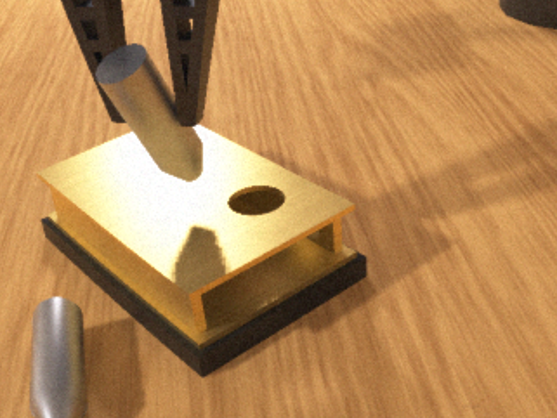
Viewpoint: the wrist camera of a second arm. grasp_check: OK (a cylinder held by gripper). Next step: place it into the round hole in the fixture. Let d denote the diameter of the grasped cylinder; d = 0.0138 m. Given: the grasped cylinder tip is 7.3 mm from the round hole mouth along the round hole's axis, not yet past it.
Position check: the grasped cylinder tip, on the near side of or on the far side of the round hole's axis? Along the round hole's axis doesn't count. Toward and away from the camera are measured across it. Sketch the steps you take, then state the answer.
Leading end at [192, 173], round hole at [256, 200]
Gap along the axis ≈ 7.3 mm
Pushed straight in, it lands at [196, 196]
Its miss has a component of 11.6 px to the far side
Scale that way ≈ 1.85 px/mm
Offset = 11.6 / 1.85 = 6.3 mm
=> far side

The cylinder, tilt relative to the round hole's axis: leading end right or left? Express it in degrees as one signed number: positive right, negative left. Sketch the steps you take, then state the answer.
Leading end at [192, 173]
30 mm back along its center line: [143, 98]
If it were straight, that would be at [178, 71]
The difference has a component of 36.8 px left
At about 3.93 px/mm, that's 36.8 / 3.93 = 9.4 mm
Its back end leans asin(9.4 / 30) = 18° that way, so its leading end points right
=> 18

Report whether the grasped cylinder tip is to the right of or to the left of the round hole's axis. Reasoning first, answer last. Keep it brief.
Leading end at [192, 173], round hole at [256, 200]
Gap along the axis ≈ 7.3 mm
Pushed straight in, it lands at [196, 196]
Its miss has a component of 59.2 px left
Scale that way ≈ 3.62 px/mm
Offset = 59.2 / 3.62 = 16.4 mm
=> left

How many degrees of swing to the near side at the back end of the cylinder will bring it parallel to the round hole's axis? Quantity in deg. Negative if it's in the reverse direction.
-16
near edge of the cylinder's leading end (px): [194, 181]
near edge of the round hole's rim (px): [259, 215]
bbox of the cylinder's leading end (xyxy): [182, 164, 203, 182]
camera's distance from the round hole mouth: 21.6 cm
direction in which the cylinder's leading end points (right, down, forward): [0.26, 0.60, 0.76]
